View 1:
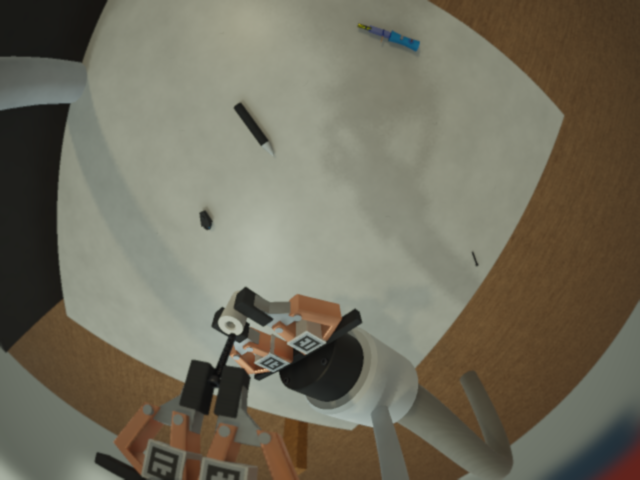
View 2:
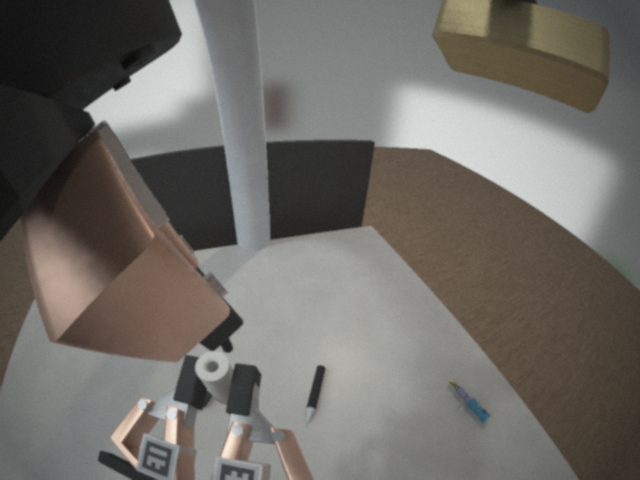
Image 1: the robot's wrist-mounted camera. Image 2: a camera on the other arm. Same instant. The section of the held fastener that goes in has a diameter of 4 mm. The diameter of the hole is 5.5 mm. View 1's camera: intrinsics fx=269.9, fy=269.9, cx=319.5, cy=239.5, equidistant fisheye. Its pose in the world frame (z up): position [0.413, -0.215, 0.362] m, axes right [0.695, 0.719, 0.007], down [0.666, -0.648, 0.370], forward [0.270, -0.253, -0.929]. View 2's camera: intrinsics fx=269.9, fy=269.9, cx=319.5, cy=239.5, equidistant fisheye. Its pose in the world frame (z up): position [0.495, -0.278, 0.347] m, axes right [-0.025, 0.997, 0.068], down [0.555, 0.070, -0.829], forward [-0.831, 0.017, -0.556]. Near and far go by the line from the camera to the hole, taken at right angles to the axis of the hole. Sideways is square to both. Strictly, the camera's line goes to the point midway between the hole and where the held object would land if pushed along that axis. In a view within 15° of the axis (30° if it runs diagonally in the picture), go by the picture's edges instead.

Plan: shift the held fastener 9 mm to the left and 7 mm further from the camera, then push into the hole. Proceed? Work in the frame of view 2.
Yes. It's already straight, so go ahead.
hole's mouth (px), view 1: (230, 325)
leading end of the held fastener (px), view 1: (233, 335)
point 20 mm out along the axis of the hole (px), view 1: (218, 352)
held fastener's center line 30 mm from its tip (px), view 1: (213, 383)
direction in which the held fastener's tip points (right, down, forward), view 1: [0.04, -0.41, 0.91]
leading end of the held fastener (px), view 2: (228, 348)
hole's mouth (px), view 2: (211, 365)
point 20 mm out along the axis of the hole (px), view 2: (194, 335)
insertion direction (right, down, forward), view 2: [0.01, 0.83, 0.55]
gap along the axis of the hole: 14 mm
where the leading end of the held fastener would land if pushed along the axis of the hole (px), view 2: (237, 368)
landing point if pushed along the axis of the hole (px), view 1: (241, 316)
